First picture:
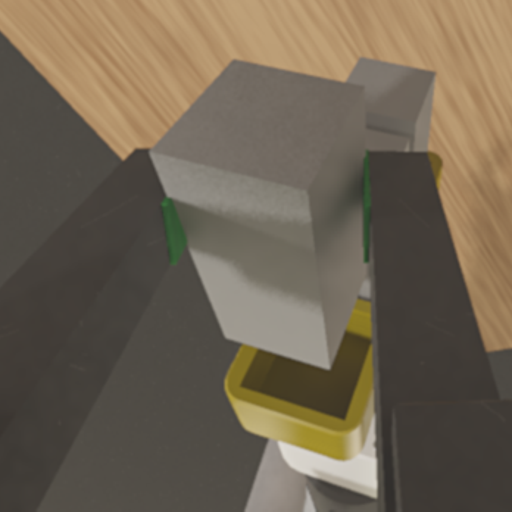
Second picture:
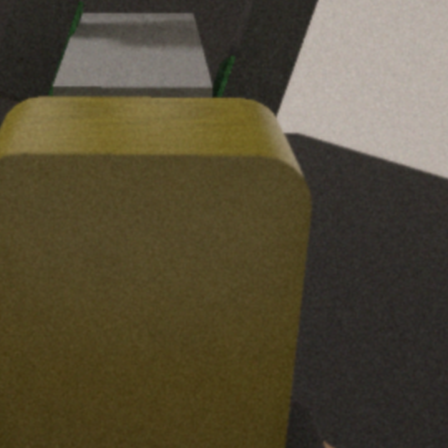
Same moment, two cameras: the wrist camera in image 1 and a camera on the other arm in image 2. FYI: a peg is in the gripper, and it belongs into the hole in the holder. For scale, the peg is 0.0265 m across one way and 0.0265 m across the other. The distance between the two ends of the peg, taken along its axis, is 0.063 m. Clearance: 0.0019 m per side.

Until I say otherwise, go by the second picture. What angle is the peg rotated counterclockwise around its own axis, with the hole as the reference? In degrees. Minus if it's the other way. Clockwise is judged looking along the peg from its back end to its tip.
0.0
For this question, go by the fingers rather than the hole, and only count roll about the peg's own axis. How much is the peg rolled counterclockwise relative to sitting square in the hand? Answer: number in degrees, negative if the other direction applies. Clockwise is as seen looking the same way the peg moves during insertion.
-18.9
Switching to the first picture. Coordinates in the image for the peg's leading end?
(299, 303)
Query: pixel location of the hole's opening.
(313, 349)
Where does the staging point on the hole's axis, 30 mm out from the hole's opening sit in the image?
(304, 294)
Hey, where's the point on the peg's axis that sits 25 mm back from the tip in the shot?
(289, 246)
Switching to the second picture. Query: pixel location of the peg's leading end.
(131, 161)
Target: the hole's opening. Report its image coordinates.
(140, 221)
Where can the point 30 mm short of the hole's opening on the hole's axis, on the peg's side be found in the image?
(141, 151)
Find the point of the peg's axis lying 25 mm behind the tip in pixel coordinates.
(133, 117)
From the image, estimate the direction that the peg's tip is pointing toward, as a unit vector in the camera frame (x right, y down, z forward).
[-0.04, 0.44, -0.90]
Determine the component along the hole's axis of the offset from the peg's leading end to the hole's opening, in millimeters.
24.7
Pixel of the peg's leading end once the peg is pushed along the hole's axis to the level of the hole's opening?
(129, 221)
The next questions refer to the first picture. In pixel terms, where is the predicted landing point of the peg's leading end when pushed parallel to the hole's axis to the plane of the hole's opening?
(307, 347)
